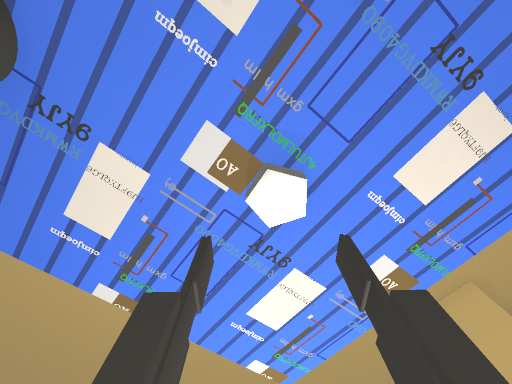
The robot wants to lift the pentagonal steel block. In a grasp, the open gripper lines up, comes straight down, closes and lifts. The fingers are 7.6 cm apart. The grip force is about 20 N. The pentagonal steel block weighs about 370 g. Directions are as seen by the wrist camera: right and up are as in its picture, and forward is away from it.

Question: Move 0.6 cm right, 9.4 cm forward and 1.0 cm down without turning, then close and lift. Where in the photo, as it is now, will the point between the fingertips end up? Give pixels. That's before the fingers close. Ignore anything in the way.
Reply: (272, 235)

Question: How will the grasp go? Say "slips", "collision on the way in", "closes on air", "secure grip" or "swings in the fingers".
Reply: closes on air
